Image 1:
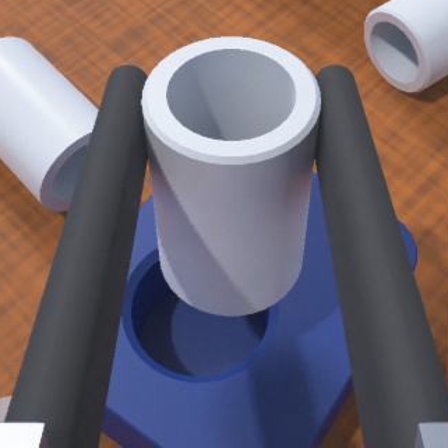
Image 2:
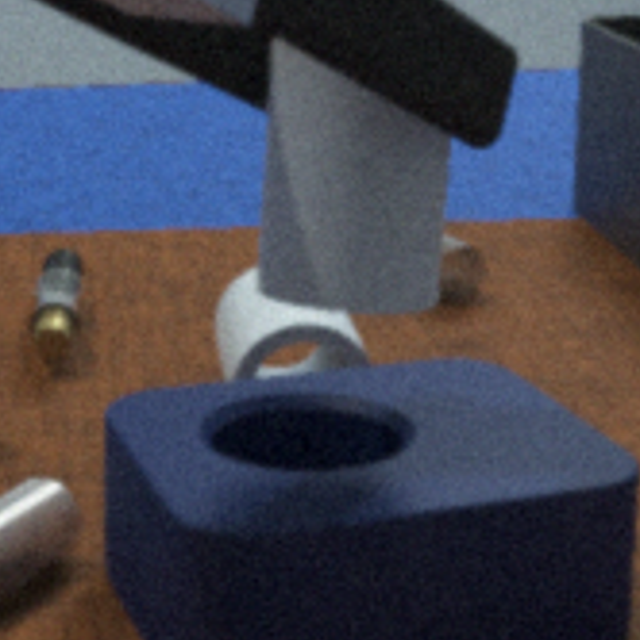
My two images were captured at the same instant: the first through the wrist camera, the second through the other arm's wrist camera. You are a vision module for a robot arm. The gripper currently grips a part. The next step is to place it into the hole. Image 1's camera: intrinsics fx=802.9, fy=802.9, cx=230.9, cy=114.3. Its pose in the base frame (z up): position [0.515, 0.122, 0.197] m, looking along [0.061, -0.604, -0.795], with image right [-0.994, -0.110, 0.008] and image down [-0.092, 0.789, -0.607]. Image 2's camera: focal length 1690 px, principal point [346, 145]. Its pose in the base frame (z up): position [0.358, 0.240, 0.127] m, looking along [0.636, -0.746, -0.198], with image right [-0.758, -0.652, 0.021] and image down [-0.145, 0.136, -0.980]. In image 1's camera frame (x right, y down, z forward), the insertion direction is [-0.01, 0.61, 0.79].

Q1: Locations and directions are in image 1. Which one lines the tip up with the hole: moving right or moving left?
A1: Left
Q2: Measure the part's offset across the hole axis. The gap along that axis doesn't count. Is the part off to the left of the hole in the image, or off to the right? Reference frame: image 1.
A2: It's off to the right.
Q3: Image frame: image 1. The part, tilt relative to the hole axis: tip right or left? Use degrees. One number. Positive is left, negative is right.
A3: -0.3
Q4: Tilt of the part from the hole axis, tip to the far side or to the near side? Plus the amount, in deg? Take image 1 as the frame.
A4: 6.1 degrees to the near side
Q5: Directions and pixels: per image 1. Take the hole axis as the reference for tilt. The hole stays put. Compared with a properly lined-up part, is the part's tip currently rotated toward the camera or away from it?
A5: The tip is rotated 6.1° toward the camera.
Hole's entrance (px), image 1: [200, 304]
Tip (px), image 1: [231, 251]
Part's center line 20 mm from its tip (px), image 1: [231, 190]
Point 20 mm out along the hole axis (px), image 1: [198, 263]
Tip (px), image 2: [347, 294]
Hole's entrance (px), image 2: [307, 429]
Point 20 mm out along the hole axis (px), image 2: [309, 311]
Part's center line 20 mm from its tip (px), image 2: [356, 168]
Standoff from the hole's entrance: 24 mm
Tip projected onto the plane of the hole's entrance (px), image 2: [343, 437]
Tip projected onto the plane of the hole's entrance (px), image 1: [230, 302]
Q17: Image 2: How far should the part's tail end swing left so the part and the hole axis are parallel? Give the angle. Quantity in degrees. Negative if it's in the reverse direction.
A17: 3.1
